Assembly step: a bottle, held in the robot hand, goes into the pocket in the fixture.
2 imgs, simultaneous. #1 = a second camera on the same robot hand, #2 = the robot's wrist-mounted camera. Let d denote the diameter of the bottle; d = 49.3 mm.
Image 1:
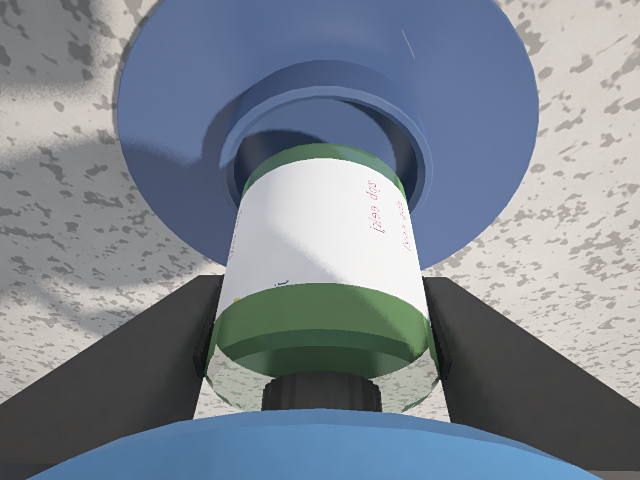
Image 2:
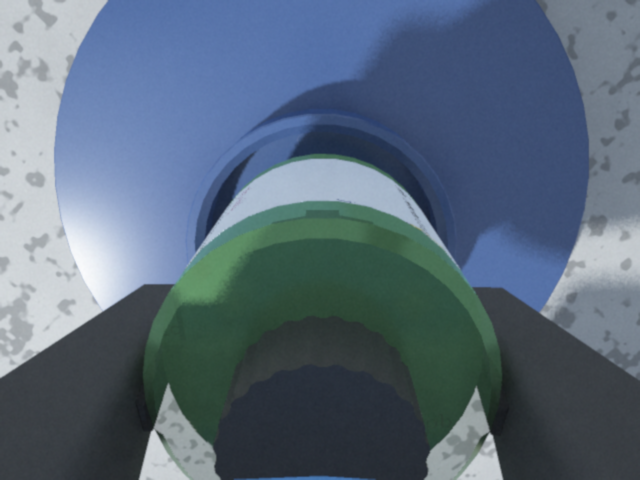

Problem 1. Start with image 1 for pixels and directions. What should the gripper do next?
It's lined up and straight, so push it straight in.
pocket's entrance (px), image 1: (325, 187)
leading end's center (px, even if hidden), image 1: (323, 207)
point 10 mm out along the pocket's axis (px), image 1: (325, 210)
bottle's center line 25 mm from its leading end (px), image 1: (322, 273)
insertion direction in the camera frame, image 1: [0.01, -0.76, 0.65]
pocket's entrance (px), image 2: (321, 252)
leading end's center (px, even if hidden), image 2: (323, 258)
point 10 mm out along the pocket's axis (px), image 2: (320, 266)
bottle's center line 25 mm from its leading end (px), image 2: (322, 303)
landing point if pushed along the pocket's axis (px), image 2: (323, 248)
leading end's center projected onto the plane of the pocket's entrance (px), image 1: (323, 190)
